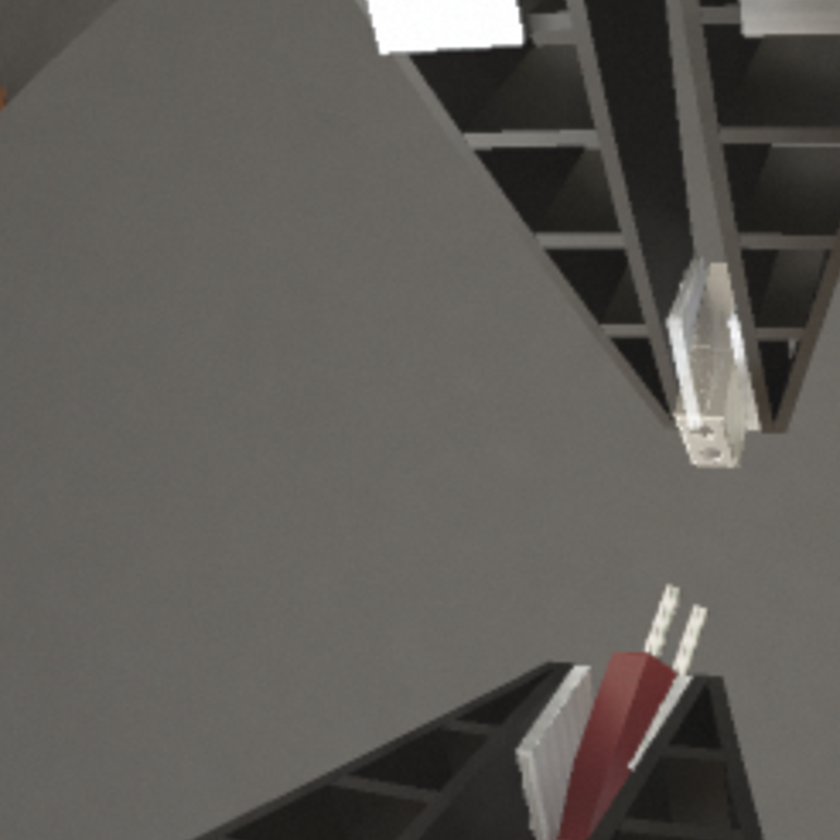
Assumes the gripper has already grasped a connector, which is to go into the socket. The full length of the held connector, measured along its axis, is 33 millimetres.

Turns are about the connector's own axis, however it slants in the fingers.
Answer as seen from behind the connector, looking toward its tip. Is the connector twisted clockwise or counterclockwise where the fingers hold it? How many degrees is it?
28° counterclockwise
